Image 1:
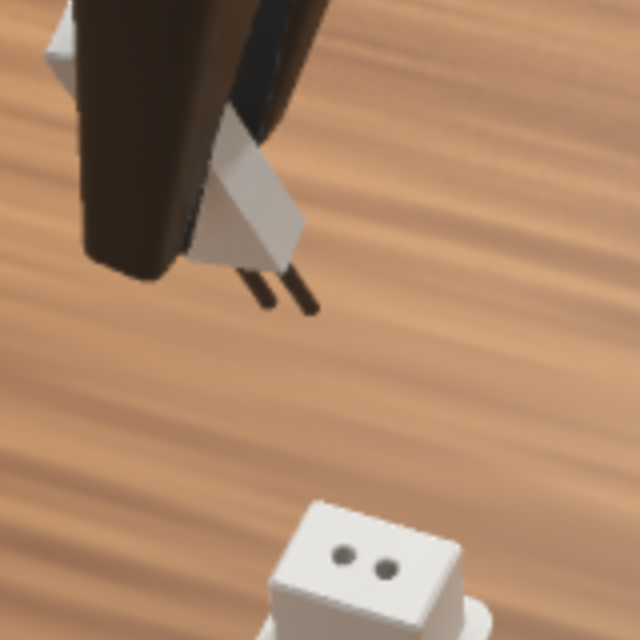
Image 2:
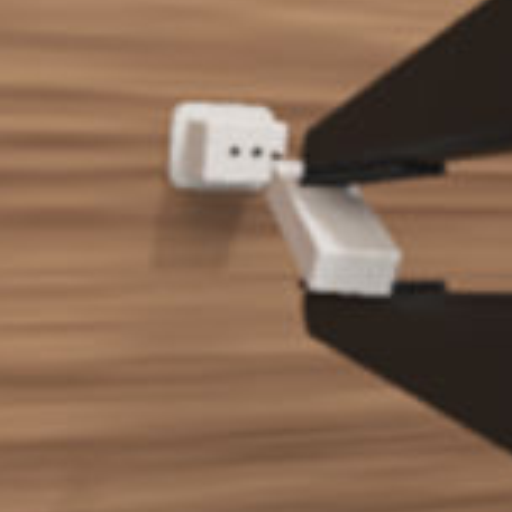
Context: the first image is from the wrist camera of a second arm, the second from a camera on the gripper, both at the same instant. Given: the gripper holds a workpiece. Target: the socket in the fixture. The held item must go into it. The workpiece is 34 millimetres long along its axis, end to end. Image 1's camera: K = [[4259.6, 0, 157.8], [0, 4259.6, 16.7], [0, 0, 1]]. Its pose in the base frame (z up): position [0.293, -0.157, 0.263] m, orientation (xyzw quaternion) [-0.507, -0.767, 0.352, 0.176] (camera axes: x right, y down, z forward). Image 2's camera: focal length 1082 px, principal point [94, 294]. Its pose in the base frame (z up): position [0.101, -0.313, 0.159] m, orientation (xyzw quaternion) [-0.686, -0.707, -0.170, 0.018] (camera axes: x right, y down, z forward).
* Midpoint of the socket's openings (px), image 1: [364, 562]
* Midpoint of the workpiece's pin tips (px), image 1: [290, 305]
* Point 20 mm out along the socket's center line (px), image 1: [349, 387]
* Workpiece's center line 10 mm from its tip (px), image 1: [239, 230]
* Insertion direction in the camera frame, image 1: [0.09, 0.72, 0.69]
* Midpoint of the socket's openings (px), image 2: [246, 153]
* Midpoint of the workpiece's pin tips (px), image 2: [289, 157]
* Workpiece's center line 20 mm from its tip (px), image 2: [323, 217]
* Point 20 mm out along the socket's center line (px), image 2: [306, 166]
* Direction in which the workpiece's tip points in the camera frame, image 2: [-0.02, -0.44, 0.90]
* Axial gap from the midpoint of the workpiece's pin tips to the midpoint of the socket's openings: 25.2 mm
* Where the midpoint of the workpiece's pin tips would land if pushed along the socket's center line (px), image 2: [215, 141]
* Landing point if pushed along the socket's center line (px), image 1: [312, 528]
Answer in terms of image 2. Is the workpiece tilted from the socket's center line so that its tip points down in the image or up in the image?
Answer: Up
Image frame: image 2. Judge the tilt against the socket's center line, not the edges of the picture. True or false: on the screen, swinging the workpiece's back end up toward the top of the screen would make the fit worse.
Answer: False
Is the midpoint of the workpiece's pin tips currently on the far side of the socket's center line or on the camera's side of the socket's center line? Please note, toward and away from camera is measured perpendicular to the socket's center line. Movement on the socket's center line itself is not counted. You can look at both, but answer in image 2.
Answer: Camera's side
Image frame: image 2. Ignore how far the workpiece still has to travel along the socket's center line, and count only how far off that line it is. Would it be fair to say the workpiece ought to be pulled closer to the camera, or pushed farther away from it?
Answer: pushed
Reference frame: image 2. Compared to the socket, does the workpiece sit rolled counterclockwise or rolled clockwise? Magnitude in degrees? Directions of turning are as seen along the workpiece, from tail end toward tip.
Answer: 0°
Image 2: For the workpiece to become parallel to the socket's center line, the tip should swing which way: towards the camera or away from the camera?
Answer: Towards
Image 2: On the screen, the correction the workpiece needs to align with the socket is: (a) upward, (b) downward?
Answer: (b) downward
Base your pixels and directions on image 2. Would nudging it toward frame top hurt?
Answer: Yes
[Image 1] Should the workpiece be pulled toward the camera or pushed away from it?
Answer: pulled
